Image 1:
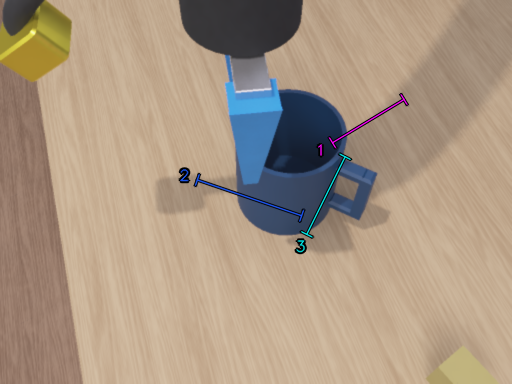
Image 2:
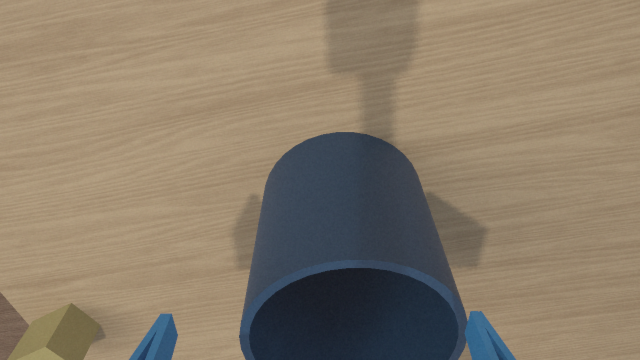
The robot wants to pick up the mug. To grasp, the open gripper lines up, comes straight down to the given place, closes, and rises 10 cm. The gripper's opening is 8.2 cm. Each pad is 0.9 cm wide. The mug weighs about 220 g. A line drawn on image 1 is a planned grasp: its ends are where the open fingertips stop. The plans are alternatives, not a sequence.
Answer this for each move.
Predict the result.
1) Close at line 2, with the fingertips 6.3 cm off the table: The fingers miss it, and close on air.
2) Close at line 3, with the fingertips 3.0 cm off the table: It's held firmly, and lifts cleanly.
